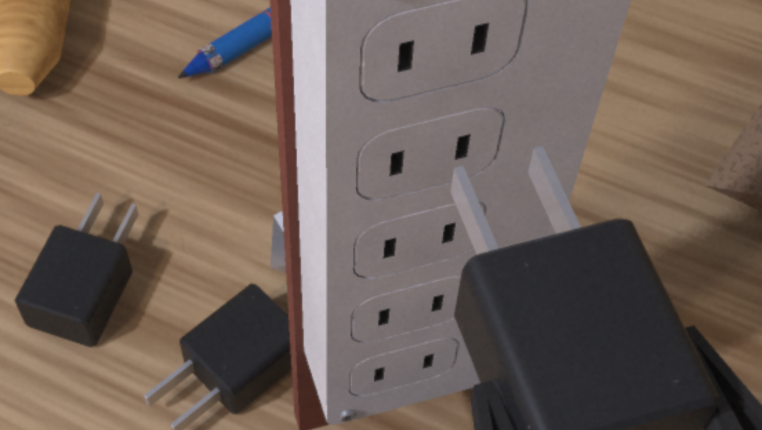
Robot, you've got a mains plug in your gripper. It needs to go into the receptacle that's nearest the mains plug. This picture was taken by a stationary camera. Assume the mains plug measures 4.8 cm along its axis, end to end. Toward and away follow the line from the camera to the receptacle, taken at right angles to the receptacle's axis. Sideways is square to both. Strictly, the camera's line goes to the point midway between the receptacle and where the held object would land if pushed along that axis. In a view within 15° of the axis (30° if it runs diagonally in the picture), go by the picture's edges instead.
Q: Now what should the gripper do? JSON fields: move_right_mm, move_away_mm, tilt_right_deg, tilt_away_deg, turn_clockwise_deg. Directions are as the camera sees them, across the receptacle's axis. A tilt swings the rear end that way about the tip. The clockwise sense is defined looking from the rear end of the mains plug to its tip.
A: {"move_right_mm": 0.0, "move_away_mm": 0.0, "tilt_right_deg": 0, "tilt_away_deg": 0, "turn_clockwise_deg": 0}
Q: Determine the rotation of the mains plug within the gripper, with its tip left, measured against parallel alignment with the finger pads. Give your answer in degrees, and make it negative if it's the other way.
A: 0
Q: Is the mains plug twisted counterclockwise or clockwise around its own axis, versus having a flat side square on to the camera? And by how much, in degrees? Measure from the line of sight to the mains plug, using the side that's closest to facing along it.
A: Clockwise, 19°
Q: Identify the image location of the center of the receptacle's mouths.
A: [442, 47]
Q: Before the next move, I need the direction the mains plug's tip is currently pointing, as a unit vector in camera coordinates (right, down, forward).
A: [-0.27, -0.83, 0.48]
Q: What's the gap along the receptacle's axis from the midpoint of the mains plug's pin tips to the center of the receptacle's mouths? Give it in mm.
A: 24.6 mm
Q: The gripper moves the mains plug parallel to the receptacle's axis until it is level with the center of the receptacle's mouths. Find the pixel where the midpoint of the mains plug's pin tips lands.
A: [442, 47]
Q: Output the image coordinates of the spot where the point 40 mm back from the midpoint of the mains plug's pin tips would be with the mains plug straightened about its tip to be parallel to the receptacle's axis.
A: [596, 397]
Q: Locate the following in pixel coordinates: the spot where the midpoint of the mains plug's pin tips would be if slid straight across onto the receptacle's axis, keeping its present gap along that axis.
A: [495, 167]
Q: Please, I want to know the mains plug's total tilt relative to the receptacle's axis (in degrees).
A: 0°
